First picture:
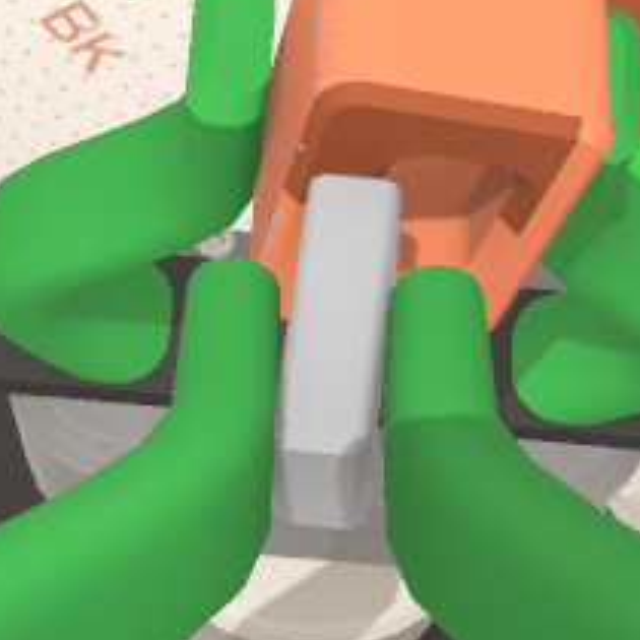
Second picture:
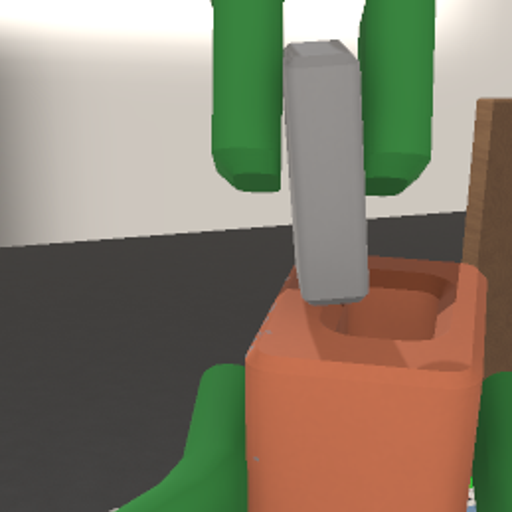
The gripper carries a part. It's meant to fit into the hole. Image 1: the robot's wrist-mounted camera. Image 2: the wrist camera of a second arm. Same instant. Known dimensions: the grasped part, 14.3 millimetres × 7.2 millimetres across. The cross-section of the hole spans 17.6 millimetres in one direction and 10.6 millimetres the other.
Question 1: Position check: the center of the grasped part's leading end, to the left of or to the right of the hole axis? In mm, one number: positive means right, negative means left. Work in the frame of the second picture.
-6.6
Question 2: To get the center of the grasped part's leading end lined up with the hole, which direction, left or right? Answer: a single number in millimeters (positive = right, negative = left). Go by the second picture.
+6.6
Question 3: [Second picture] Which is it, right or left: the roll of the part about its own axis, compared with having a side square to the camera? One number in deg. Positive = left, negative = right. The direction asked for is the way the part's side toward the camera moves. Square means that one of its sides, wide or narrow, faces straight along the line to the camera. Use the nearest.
-4
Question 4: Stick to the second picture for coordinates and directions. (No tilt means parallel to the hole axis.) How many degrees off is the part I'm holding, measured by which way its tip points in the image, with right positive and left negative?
5°
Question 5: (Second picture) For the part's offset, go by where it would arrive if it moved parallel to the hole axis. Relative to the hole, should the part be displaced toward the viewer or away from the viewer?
Toward the viewer
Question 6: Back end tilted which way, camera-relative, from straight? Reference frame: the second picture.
Away from the camera.
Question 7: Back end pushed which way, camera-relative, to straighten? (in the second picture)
Toward the camera.
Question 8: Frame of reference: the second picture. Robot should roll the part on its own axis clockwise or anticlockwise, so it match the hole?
clockwise
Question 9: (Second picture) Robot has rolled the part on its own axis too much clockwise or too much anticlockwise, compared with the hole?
anticlockwise
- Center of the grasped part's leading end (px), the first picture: [355, 222]
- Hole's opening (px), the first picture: [431, 233]
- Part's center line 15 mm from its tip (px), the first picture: [334, 378]
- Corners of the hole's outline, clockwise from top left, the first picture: [397, 163], [526, 184], [461, 295], [345, 278]
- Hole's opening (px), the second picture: [390, 302]
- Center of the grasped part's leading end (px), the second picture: [331, 286]
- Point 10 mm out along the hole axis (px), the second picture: [396, 212]
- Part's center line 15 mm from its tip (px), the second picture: [323, 148]
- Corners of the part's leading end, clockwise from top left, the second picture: [304, 271], [349, 267], [361, 302], [311, 306]
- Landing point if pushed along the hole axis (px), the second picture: [330, 293]
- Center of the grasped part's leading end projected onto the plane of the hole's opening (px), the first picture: [356, 214]
